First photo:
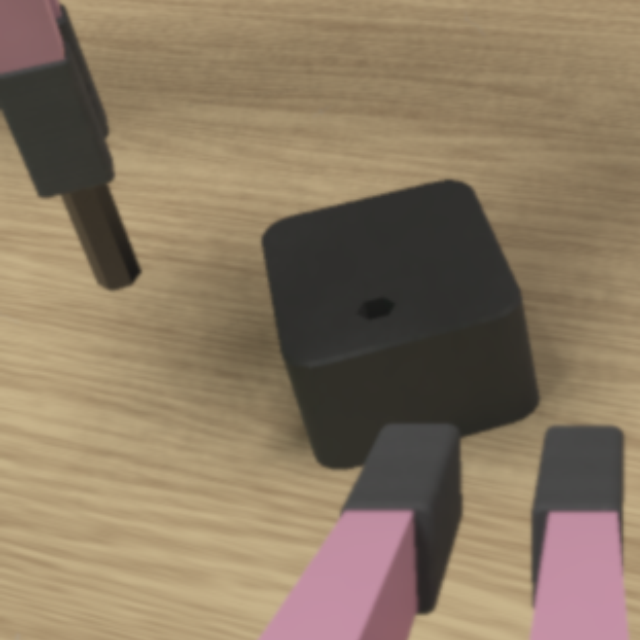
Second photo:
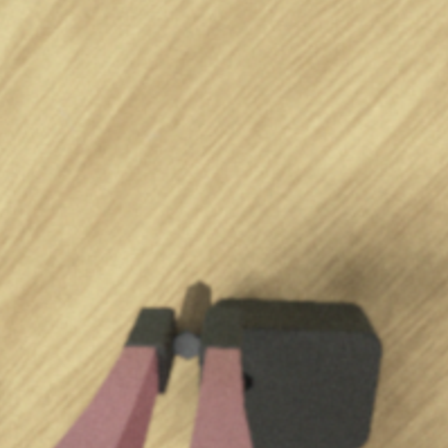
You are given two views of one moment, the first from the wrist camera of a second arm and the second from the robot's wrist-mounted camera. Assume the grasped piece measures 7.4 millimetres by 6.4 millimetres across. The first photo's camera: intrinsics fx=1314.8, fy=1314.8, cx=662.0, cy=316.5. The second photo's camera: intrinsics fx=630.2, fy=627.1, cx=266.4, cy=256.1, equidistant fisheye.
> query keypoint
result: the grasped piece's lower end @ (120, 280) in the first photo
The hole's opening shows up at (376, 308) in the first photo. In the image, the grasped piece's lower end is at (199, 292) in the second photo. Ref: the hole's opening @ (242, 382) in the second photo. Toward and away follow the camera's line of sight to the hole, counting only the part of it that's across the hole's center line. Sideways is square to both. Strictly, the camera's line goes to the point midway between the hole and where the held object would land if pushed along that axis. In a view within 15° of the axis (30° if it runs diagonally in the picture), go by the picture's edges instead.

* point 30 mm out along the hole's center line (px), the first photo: (342, 176)
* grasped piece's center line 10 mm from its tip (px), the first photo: (101, 231)
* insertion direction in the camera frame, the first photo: [0.08, 0.80, 0.59]
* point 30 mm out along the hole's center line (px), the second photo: (244, 430)
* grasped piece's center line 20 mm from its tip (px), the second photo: (193, 321)
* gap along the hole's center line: 27.6 mm
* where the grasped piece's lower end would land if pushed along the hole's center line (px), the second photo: (204, 262)
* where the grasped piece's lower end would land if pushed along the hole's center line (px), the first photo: (169, 404)

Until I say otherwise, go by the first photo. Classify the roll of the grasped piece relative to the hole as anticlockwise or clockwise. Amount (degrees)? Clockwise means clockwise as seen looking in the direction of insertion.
3° anticlockwise

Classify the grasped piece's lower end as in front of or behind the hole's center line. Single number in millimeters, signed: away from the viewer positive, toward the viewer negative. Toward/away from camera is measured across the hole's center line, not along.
-10.6

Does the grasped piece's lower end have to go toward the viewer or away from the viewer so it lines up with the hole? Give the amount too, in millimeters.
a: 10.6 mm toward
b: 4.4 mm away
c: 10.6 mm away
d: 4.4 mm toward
c
